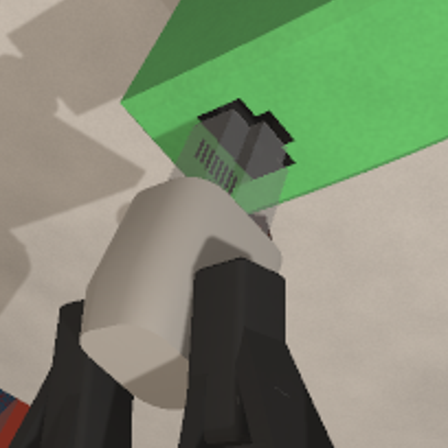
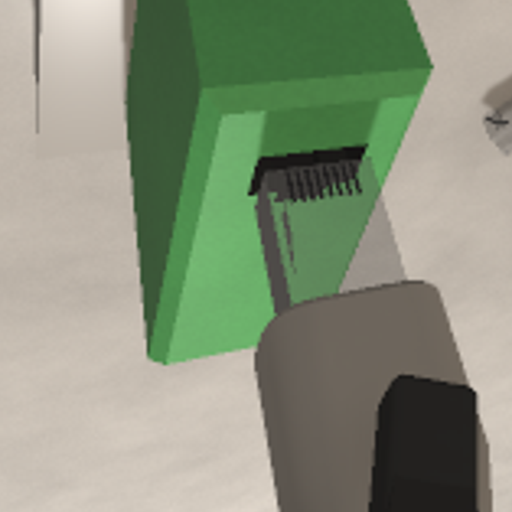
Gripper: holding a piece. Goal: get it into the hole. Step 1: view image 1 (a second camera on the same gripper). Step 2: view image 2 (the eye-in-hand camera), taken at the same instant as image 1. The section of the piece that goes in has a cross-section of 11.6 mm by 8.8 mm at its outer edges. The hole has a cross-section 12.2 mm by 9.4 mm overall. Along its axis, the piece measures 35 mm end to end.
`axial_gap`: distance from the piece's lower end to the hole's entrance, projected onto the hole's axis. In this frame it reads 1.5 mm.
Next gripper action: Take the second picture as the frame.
It's lined up and straight, so guide it straight in.
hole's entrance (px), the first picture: [246, 140]
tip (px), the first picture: [241, 147]
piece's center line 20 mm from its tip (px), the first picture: [195, 262]
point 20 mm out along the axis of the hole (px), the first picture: [201, 253]
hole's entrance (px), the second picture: [307, 169]
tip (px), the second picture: [312, 181]
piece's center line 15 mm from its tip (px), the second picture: [346, 320]
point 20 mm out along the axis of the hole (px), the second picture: [353, 358]
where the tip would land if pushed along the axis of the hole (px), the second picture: [309, 168]
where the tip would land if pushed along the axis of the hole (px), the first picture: [244, 140]

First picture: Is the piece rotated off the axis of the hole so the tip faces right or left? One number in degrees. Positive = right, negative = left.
0
